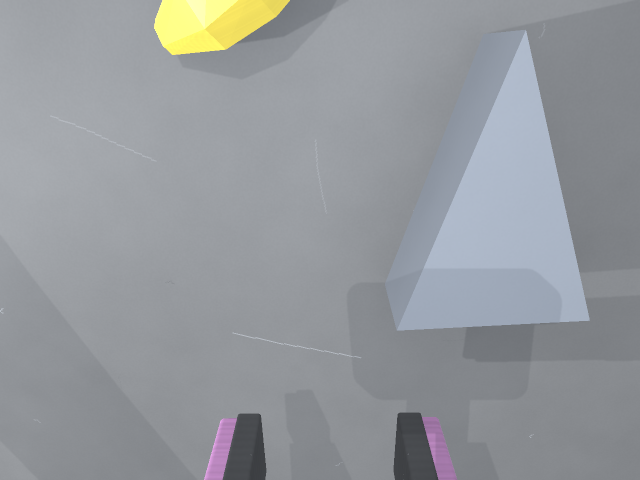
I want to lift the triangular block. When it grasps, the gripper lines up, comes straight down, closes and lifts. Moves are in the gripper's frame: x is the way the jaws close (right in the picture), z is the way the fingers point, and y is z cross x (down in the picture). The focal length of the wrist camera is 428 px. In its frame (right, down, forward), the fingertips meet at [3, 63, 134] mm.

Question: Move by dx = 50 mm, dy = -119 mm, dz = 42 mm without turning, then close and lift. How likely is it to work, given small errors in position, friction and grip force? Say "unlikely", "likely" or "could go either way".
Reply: likely
